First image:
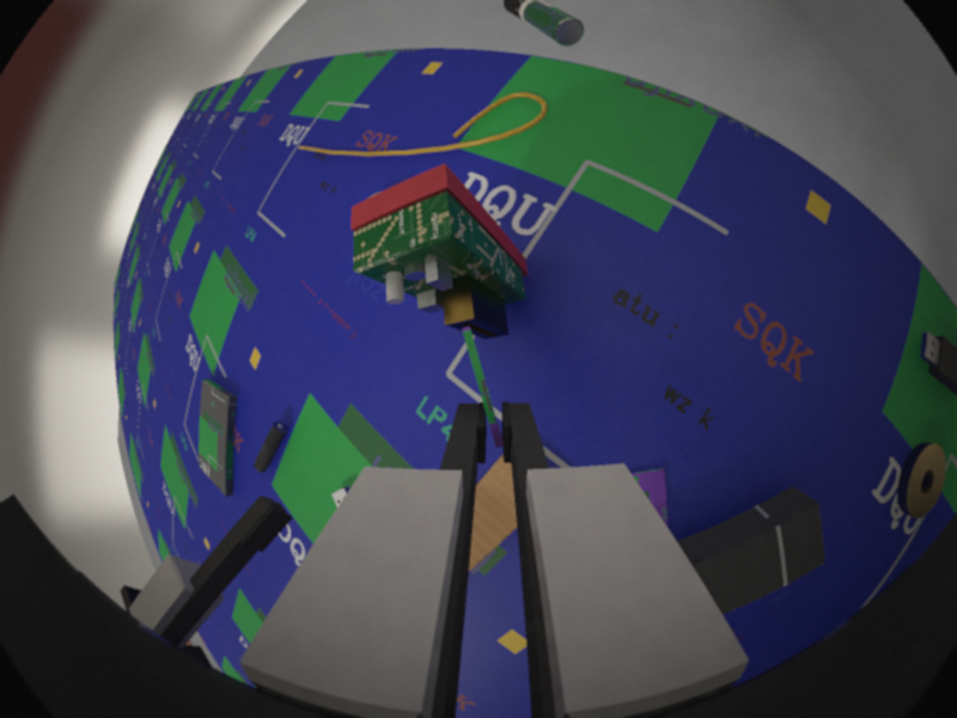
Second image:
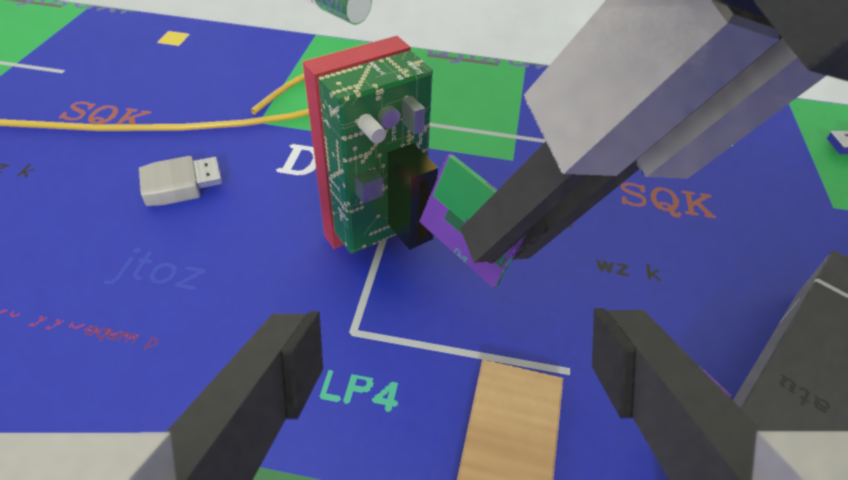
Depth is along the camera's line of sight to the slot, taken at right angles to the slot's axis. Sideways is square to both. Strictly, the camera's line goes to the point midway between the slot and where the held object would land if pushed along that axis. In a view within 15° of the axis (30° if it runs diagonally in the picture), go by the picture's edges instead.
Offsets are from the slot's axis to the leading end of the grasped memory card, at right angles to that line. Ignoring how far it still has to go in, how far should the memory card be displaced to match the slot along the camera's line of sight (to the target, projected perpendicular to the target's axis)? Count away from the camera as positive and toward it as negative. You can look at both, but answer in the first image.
+11.6 mm

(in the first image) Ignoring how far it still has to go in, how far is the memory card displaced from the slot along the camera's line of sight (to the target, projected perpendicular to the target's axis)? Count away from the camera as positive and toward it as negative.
-11.6 mm

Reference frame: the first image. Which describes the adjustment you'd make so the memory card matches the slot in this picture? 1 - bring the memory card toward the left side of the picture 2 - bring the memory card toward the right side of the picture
2

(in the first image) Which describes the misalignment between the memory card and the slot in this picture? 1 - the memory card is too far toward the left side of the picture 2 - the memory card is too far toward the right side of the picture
1

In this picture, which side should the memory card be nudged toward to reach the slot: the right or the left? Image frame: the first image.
It should be nudged toward the right.

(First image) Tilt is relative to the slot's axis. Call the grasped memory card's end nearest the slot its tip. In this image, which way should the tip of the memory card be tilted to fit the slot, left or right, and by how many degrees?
Right, 9 degrees

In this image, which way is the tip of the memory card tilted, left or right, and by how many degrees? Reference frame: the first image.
Left, 9 degrees
